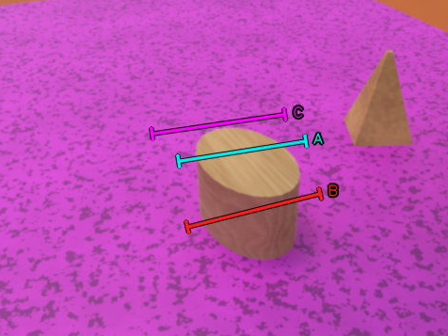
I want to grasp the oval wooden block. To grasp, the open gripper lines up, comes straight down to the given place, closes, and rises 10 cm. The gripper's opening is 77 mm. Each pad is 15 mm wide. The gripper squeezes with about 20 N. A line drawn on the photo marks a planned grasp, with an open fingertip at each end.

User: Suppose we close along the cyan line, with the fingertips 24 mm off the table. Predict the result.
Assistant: It slips out as the fingers close.
